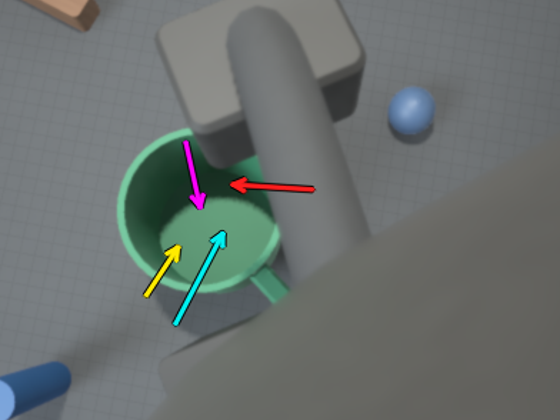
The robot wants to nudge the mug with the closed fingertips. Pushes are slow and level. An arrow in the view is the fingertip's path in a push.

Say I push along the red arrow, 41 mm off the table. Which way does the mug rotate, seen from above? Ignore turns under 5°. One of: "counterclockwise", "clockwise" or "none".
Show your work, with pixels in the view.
The push goes from (312, 189) to (233, 184).
In the view, it goes mostly left.
The center of mass is at (218, 229).
The push's line passes above the center of mass.
Pushing left, above the center of mass, turns it counterclockwise.
Answer: counterclockwise
